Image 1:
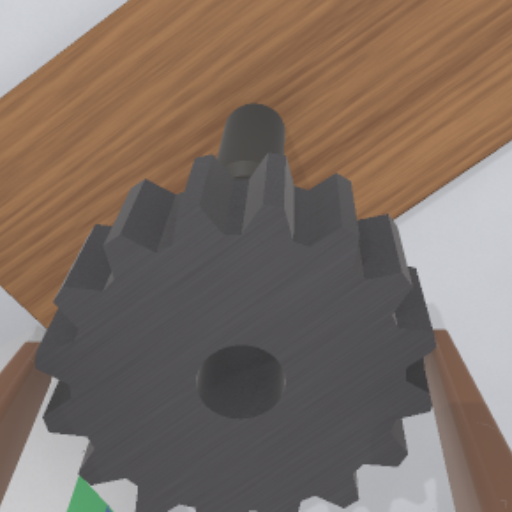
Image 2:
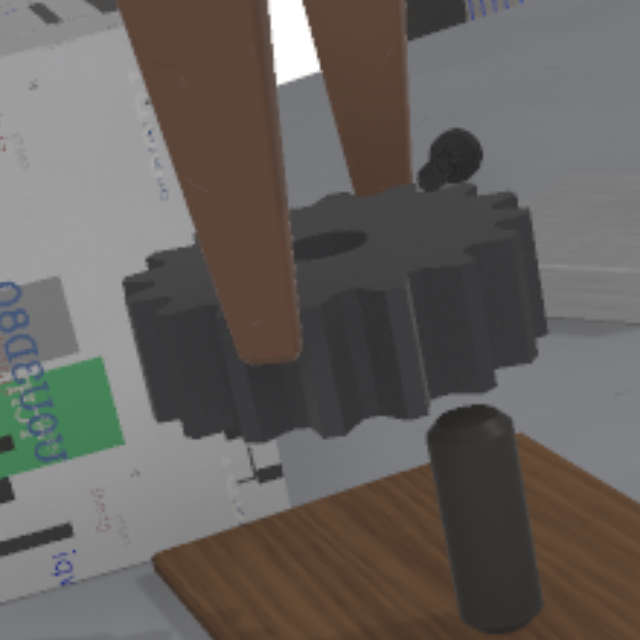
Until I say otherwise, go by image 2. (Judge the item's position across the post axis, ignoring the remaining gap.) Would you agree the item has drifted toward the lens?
No

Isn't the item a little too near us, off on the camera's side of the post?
No

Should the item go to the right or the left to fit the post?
It should go to the right.

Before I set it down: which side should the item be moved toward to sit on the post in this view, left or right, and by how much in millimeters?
Right, 16.0 millimeters
